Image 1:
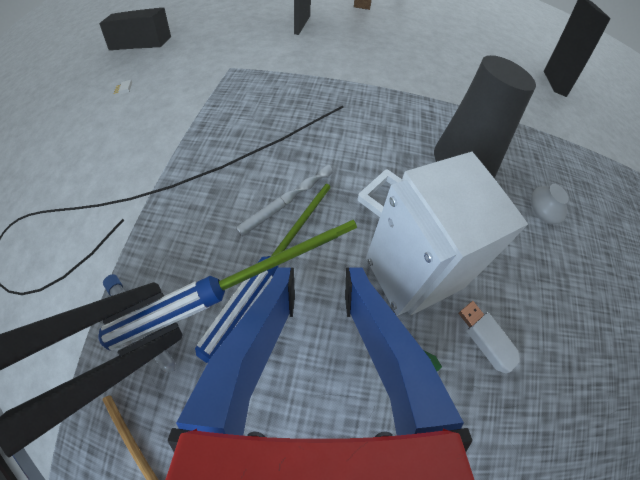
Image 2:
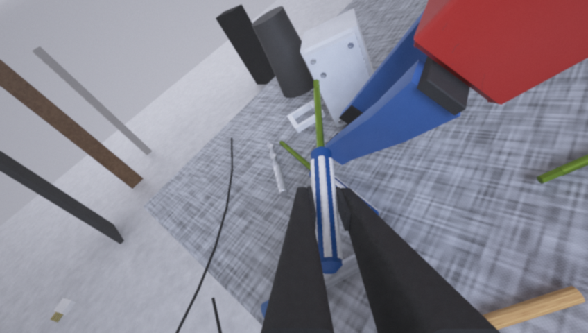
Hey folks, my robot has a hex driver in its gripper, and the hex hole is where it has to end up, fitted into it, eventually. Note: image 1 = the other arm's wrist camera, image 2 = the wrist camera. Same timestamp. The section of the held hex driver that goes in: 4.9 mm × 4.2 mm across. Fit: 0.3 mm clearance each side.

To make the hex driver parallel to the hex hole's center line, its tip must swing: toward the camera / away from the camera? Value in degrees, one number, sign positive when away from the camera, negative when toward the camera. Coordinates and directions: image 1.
10
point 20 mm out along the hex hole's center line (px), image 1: (354,236)
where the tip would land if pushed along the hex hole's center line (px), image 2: (317,70)
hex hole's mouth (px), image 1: (390,222)
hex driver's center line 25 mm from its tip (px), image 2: (317,103)
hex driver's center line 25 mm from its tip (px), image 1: (305,246)
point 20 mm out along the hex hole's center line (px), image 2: (322,87)
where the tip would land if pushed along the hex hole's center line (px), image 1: (390,211)
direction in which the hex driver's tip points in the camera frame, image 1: [0.90, -0.42, 0.07]
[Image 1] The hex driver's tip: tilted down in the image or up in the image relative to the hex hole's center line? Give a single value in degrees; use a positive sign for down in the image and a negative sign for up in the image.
-5
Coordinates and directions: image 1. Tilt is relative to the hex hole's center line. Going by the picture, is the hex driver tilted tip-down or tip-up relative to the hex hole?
tip-up
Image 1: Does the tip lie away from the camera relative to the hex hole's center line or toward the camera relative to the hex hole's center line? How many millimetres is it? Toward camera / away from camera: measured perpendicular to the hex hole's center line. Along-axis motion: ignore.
4.1 mm toward
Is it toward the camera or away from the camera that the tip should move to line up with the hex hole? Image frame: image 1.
away
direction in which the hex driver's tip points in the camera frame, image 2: [0.00, -0.81, 0.59]
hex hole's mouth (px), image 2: (323,75)
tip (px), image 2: (316,81)
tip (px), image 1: (355,223)
